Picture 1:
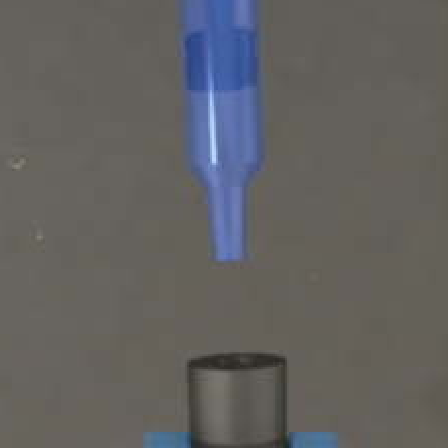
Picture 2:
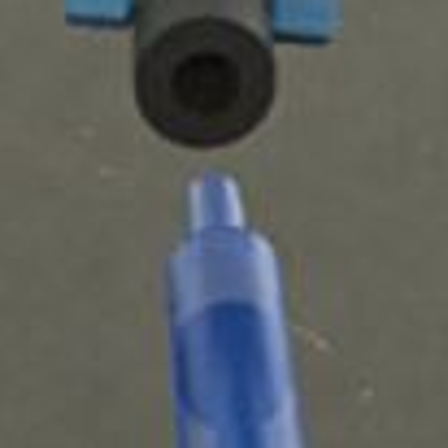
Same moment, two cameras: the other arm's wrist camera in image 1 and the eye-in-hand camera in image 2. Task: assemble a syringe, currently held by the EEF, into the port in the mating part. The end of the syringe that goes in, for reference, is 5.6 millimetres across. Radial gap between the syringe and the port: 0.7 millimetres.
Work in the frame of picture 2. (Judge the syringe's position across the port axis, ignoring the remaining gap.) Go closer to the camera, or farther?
Closer.
